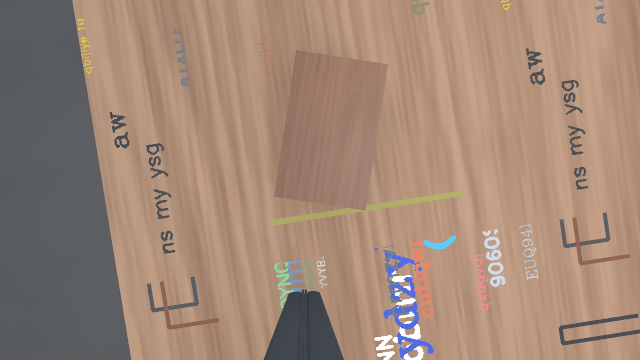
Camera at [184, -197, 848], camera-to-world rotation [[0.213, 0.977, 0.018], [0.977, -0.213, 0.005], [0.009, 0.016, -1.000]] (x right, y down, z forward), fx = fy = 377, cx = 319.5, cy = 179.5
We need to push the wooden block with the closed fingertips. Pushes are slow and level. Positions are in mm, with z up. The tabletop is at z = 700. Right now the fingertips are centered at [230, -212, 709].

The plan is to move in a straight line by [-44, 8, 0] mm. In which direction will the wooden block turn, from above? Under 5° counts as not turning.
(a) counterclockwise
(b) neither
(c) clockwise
c

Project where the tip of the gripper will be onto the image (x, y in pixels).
[300, 180]

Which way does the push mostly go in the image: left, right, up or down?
up

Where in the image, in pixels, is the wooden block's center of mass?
[329, 134]

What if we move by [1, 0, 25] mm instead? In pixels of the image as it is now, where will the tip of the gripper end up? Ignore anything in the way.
[303, 330]

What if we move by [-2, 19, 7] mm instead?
[356, 290]
